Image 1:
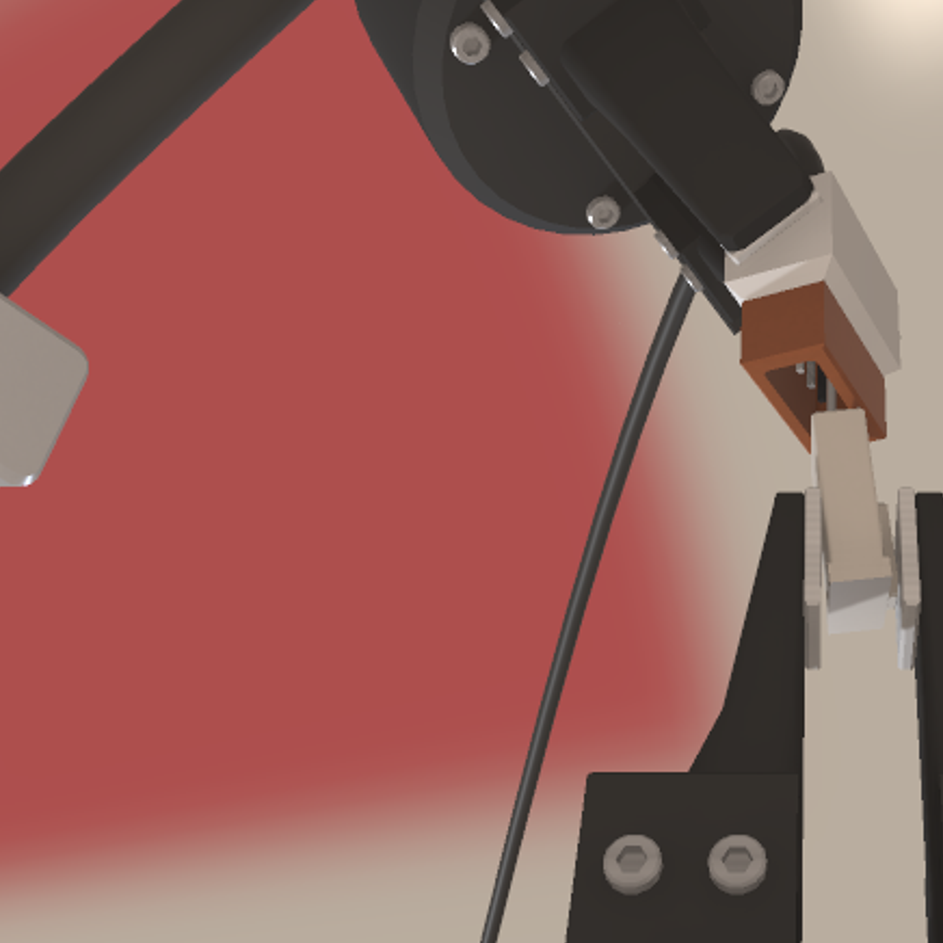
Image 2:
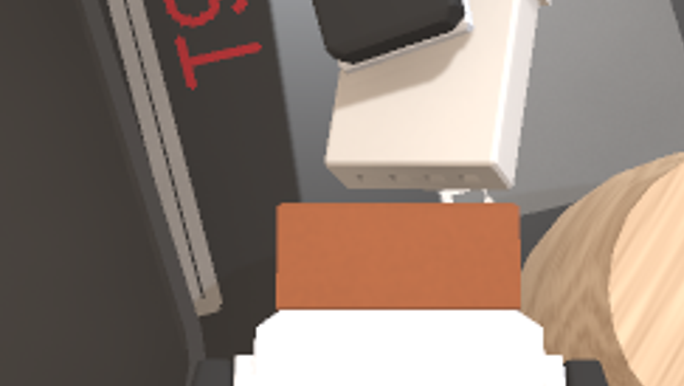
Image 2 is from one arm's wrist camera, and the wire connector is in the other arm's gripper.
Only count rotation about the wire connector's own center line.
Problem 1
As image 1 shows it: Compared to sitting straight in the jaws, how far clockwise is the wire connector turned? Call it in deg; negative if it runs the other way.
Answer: 0

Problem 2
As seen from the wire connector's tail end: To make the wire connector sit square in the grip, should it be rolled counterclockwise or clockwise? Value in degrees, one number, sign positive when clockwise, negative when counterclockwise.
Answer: 0

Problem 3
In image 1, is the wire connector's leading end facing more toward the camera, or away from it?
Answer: away
